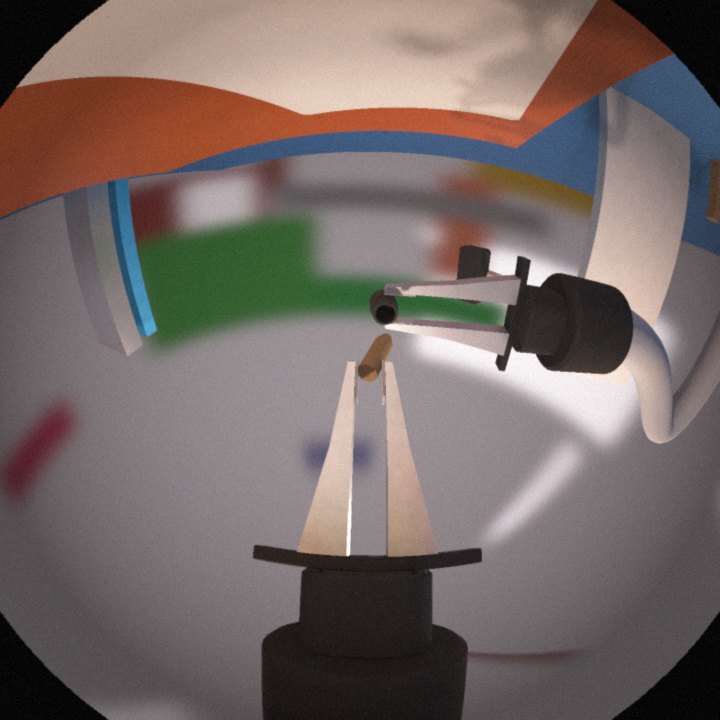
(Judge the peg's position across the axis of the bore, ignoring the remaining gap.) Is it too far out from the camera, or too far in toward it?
Too far out from the camera, 8 mm.
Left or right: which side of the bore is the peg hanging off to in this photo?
left
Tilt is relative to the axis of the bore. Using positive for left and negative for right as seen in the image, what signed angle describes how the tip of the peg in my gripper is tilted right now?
-21.8°
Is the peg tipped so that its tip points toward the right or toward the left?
Its tip points toward the right.
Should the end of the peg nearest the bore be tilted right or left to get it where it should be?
left
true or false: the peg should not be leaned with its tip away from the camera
false
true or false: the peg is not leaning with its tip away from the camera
true
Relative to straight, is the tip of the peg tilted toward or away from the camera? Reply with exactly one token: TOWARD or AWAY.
TOWARD
